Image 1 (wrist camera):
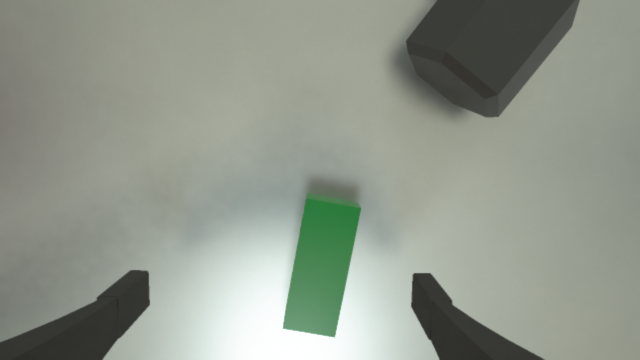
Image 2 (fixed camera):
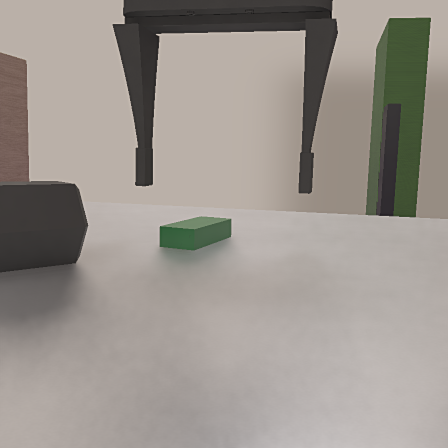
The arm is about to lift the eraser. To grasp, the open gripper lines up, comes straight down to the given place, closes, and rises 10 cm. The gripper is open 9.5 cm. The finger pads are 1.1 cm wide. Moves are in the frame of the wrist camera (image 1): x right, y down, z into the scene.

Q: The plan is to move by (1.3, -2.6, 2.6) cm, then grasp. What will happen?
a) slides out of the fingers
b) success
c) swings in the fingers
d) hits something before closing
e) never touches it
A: b

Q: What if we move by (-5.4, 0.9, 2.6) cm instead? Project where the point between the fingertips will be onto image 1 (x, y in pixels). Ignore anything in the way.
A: (160, 295)

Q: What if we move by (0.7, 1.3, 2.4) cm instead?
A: (302, 306)
